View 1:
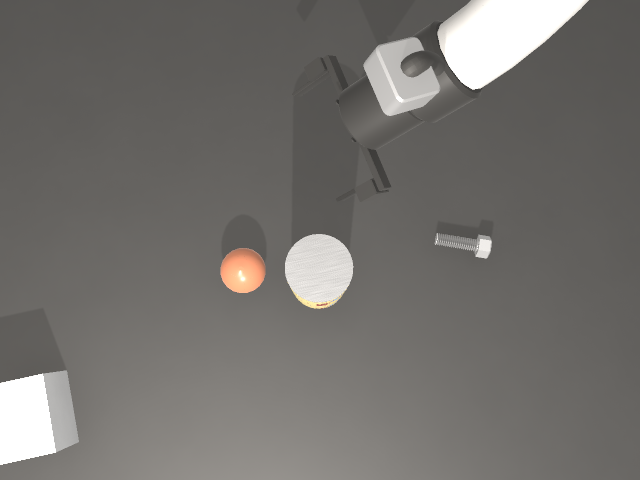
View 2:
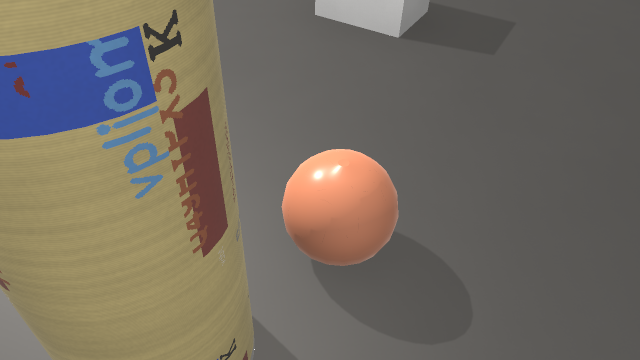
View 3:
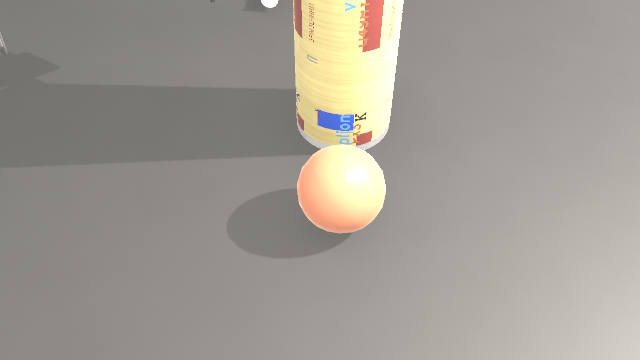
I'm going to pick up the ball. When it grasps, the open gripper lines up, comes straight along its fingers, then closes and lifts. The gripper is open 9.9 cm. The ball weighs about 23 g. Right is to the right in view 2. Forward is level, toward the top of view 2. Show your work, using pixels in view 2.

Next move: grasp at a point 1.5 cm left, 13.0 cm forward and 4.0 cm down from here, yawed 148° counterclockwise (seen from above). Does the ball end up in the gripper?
Open fingertips: (299, 110) and (487, 262)
Their height above the table: 3.0 cm
Way in: clear.
The fingers overlap it by 0.3 cm from their tips.
They meet a corner or a slope.
That's too steep for friction to hold.
Answer: No.
